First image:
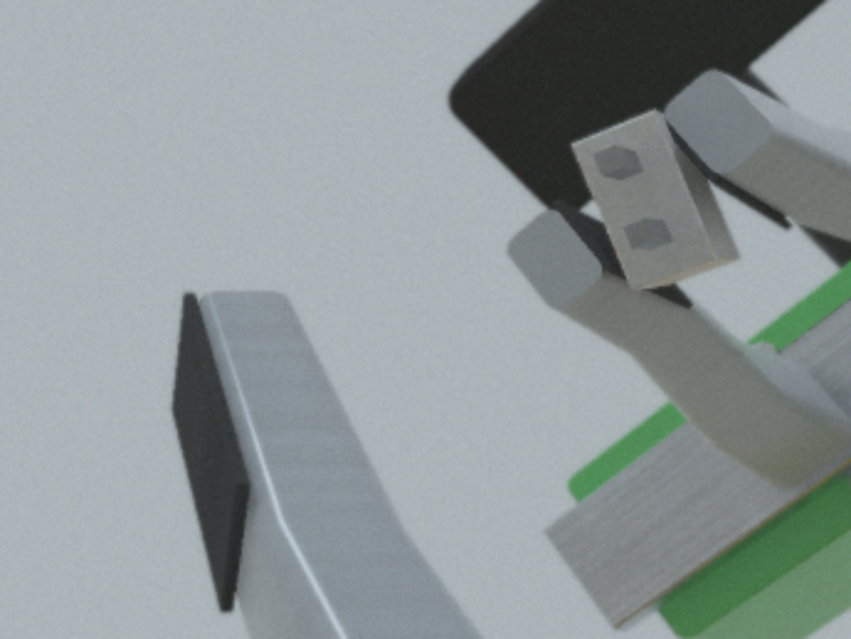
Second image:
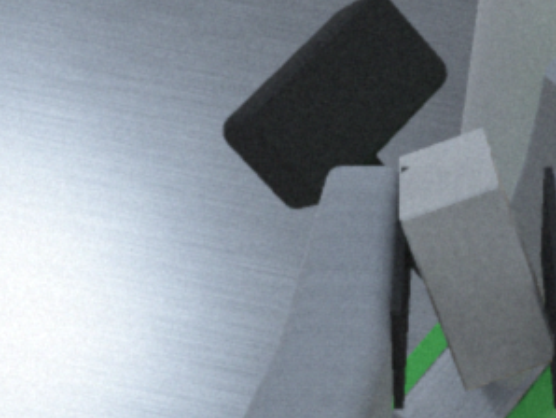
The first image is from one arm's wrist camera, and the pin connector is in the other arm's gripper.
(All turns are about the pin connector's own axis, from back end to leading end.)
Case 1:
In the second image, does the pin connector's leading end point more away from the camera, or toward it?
Away
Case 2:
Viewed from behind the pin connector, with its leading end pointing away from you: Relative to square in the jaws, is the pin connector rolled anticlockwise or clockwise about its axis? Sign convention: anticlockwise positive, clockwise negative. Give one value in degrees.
20
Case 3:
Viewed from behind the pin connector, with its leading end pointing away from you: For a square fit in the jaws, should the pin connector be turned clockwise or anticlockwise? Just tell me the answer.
Clockwise
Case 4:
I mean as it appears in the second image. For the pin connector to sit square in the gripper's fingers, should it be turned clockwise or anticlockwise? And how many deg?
Clockwise, 20 degrees
